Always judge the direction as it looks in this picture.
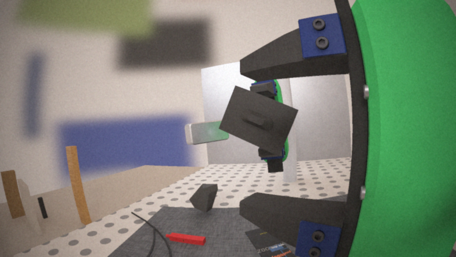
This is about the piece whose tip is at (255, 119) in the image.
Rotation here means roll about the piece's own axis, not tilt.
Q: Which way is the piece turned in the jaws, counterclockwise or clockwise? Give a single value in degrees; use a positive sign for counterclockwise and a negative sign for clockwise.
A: -30
